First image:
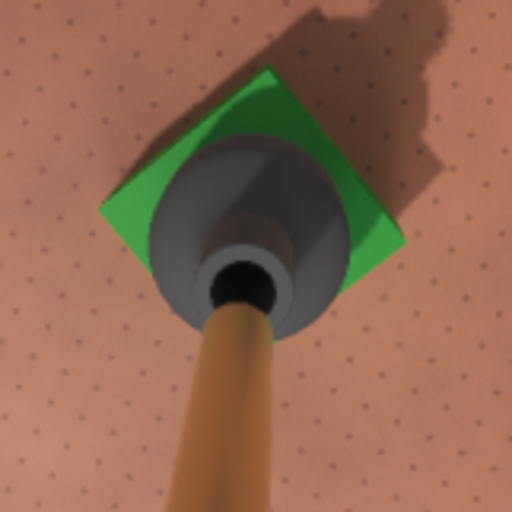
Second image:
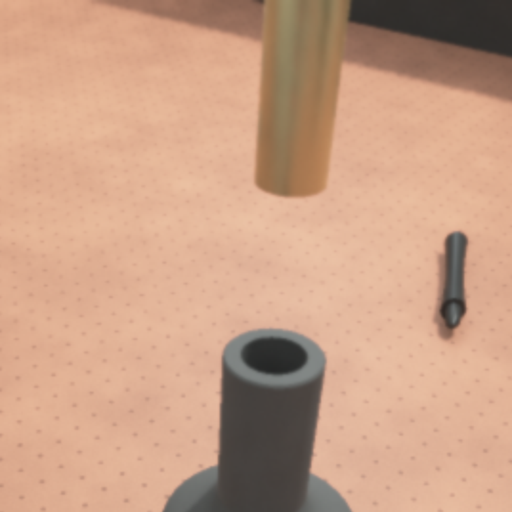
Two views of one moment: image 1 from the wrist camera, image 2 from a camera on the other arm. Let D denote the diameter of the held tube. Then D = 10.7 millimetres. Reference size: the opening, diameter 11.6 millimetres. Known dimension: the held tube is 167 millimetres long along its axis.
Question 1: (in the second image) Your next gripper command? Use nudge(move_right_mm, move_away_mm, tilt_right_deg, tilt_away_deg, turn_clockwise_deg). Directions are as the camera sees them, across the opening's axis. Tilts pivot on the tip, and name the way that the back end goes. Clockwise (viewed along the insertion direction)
nudge(-0.1, -0.1, 0, 0, 0)
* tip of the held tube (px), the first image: (237, 337)
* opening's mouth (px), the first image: (243, 293)
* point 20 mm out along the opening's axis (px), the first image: (239, 321)
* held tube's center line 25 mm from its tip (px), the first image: (232, 385)
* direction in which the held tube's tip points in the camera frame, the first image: [0.10, -0.19, 0.98]
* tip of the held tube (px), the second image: (290, 181)
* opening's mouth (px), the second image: (274, 355)
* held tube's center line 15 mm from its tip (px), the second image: (301, 65)
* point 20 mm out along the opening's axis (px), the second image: (284, 243)
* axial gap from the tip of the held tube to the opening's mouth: 29 mm
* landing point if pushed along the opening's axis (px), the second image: (274, 355)
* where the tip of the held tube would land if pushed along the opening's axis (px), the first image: (242, 293)
